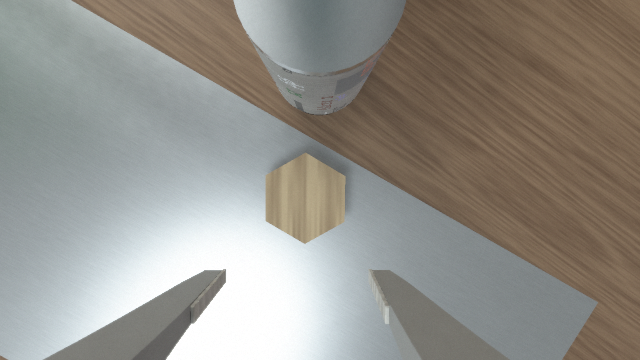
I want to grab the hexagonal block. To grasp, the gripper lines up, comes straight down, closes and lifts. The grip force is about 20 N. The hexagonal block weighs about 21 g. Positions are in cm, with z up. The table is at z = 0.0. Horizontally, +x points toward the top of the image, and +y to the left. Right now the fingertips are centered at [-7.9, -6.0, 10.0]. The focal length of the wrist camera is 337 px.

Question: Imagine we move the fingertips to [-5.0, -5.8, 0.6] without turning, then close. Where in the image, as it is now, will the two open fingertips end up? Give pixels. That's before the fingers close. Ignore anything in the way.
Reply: [259, 192] and [348, 192]

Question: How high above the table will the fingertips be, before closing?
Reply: 0.6 cm

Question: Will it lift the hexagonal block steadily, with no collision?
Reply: Yes.

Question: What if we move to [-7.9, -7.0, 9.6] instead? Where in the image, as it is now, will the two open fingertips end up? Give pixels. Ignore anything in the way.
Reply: [249, 272] and [387, 272]

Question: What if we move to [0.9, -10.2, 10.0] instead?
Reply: [317, 81] and [464, 81]
